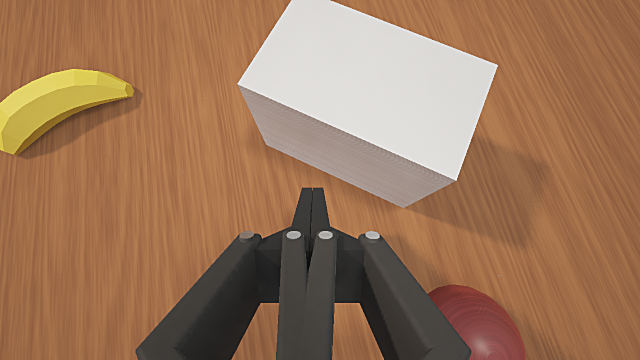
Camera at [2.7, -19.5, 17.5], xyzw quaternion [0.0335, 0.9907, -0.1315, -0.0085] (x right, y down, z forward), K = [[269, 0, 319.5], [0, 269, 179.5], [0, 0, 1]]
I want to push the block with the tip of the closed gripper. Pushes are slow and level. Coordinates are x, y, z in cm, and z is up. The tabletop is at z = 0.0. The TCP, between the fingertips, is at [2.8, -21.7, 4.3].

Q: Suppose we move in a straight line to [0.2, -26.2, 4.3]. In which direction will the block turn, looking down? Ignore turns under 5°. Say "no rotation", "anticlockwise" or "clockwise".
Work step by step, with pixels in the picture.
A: The push goes from [312, 207] to [354, 122].
In the picture, it goes mostly up.
The center of mass is at [358, 113]. Projected to the push's height, it's at [360, 106].
The push's line passes through the center of mass.
Pushing up, through the center of mass, slides it with almost no turn.
Answer: no rotation
